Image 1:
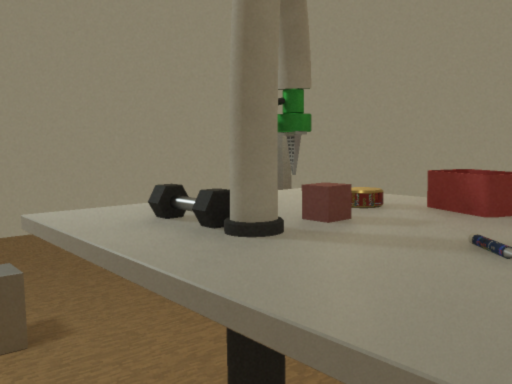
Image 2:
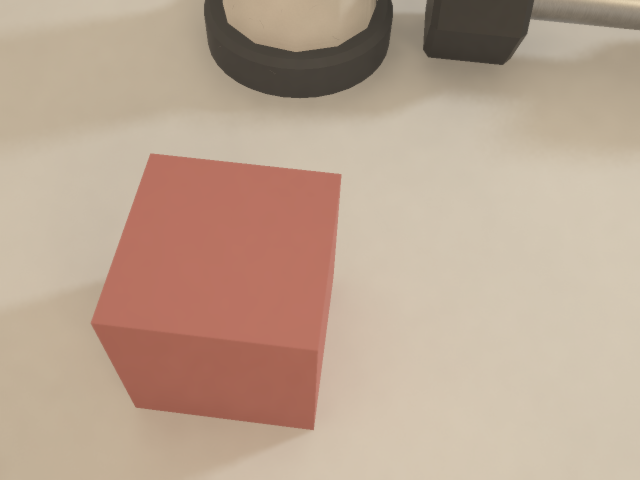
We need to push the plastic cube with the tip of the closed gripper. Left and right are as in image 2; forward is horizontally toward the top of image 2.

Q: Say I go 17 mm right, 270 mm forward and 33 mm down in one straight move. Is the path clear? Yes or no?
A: No
